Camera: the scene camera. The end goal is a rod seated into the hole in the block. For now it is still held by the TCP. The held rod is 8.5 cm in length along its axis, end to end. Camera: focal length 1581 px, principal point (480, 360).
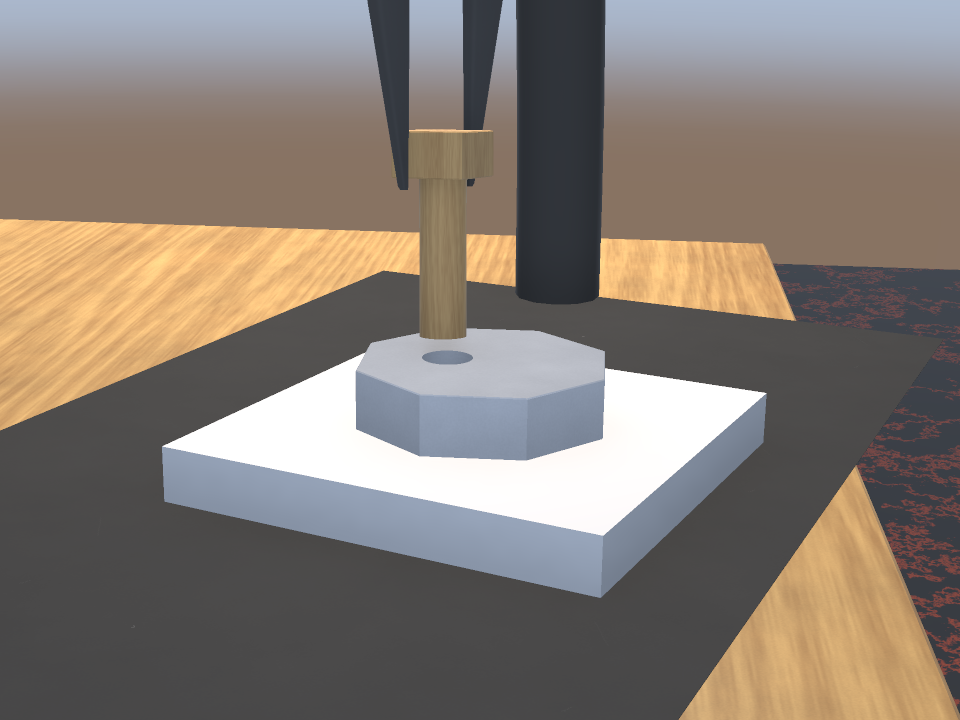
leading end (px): (442, 335)
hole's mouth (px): (447, 357)
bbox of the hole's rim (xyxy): [422, 350, 472, 364]
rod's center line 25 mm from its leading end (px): (442, 276)
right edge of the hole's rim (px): (473, 357)
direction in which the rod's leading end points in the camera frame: [0.00, 0.99, 0.17]
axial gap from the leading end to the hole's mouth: 5.3 mm
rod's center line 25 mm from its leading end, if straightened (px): (443, 277)
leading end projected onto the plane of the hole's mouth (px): (442, 348)
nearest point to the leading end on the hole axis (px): (447, 345)

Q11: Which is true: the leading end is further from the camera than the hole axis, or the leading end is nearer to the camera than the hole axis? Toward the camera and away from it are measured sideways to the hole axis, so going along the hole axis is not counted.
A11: further

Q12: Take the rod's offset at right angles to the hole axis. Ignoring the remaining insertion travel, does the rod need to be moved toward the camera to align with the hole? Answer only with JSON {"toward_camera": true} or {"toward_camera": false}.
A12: {"toward_camera": true}

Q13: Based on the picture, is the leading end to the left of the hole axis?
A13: yes

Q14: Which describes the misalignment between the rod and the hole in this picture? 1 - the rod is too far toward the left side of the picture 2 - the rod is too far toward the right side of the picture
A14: 1

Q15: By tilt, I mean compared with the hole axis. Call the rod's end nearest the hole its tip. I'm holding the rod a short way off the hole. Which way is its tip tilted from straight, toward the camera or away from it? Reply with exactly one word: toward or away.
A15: toward

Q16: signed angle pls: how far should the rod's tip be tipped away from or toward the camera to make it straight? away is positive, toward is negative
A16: +7°
